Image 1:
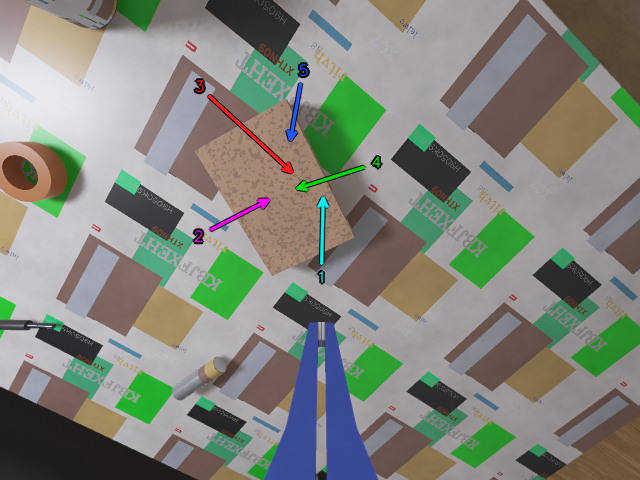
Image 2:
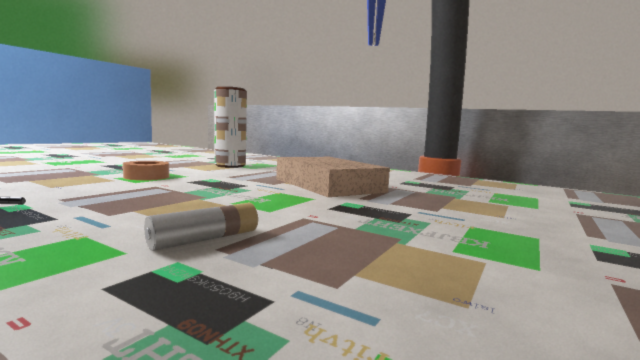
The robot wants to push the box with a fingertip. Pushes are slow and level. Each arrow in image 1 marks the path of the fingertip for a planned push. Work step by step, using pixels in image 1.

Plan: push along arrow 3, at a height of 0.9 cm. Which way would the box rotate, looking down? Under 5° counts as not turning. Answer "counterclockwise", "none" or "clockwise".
Center of mass: (280, 193)
Path: (209, 96) to (291, 171)
Looking along the push, its line passes 2.1 cm left of the center of mass.
Pushing on the left turns it clockwise.
Answer: clockwise
